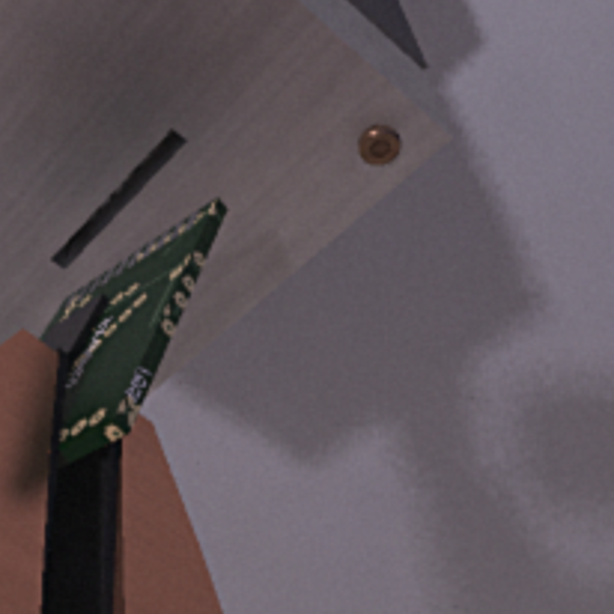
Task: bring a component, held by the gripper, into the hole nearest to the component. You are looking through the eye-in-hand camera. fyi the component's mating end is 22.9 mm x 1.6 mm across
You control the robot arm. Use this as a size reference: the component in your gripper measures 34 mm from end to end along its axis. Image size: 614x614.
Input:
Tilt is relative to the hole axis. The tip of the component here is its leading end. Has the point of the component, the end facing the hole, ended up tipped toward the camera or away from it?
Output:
Away from it

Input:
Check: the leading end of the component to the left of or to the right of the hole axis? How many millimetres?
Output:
Right, 4 mm

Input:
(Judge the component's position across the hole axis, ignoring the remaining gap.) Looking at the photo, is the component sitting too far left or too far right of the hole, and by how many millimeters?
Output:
Too far right, 4 mm

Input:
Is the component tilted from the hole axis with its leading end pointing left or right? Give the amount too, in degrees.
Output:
Right, 13°

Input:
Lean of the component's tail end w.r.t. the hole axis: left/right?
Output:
Left

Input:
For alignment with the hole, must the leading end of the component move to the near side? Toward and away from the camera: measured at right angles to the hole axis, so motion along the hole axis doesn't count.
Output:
No

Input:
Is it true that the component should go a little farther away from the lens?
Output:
Yes

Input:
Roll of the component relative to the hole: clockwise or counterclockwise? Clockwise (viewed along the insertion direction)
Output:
Clockwise

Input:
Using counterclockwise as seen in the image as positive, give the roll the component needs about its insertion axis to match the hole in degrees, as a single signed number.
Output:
8
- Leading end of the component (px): x=142, y=255
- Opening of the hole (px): x=115, y=203
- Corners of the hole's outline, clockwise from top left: x=172, y=128, x=187, y=140, x=64, y=269, x=49, y=260
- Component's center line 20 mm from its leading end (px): x=77, y=371
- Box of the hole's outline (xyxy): [49, 128, 187, 269]
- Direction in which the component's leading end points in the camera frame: [0.27, -0.55, 0.79]
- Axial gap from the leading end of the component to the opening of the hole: 11 mm
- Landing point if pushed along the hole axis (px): x=148, y=201
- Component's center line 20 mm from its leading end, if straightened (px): x=126, y=387
